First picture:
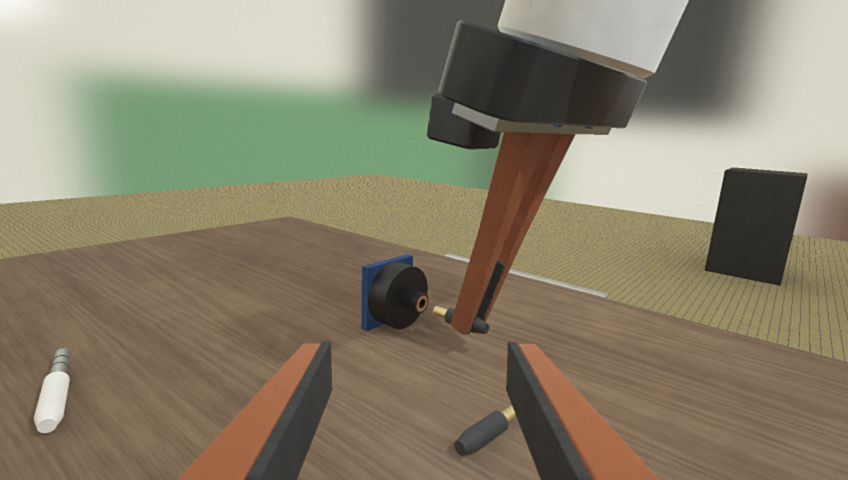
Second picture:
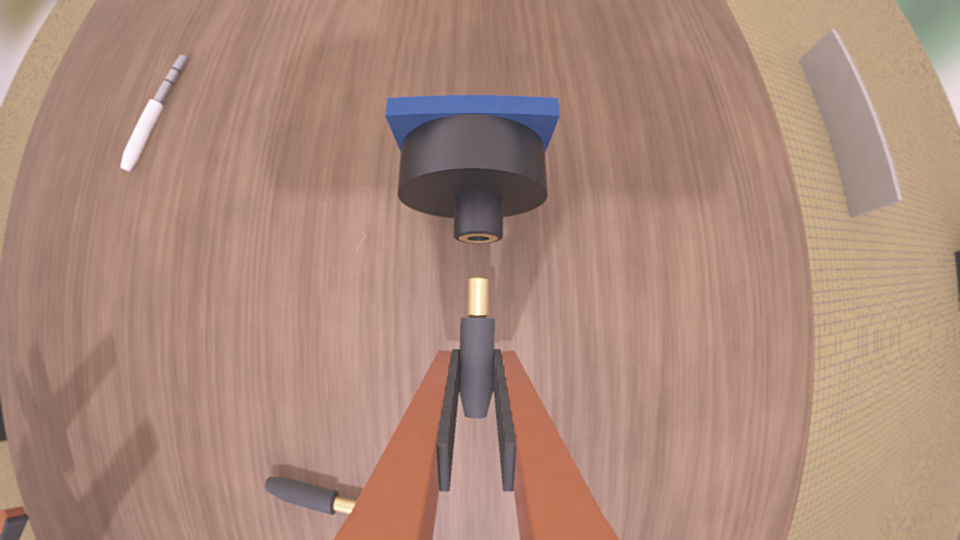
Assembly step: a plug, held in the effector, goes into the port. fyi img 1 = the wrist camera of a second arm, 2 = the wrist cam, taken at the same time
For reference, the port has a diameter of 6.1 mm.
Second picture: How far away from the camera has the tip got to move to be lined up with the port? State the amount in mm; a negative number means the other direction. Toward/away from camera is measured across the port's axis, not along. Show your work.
The second picture: tip at (478, 276), port at (478, 238)
The first picture: tip at (434, 310), port at (422, 303)
Let g be the gap along the axis, d the offset away from the second picture's camera, and s the offset to the right in the second picture
s ≈ 0.1 mm
In the second picture it looks 10.1 mm out along the axis: 0.97 g + 0.23 d = 10.1
In the first picture it looks 1.0 mm across the axis (down is positive): 0.88 d - 0.47 s = 1.0
Solving: g = 10.1 mm, d = 1.2 mm
So: -1.2
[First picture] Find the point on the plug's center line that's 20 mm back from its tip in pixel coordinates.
(461, 319)
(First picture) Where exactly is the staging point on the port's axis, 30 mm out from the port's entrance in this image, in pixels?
(461, 317)
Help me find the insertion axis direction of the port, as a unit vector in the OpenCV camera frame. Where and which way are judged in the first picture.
[-0.76, -0.19, 0.62]
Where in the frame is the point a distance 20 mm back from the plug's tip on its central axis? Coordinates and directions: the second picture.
(476, 352)
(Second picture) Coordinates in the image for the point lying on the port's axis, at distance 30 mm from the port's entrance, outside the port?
(478, 352)
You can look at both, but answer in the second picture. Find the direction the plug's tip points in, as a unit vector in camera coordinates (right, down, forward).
[0.02, -0.99, 0.15]
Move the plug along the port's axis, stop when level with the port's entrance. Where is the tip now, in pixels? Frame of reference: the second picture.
(478, 239)
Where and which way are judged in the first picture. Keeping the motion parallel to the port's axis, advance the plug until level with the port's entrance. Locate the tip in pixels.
(422, 305)
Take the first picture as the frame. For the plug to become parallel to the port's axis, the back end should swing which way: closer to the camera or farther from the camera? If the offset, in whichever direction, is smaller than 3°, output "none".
none
